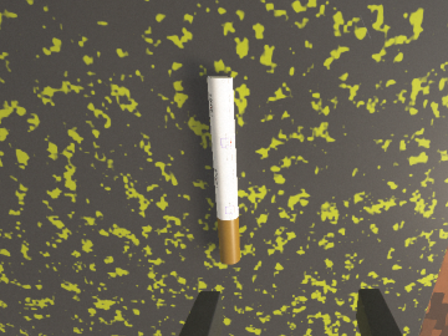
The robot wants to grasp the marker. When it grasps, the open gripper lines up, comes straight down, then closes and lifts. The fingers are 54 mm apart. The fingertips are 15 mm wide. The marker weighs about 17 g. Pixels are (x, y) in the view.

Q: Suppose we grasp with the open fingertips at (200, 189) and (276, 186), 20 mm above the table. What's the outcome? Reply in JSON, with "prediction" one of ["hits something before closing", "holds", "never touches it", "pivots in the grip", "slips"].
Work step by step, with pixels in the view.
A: Way in: clear.
Between the pads: nothing. They close 4 mm short of it.
Answer: {"prediction": "never touches it"}
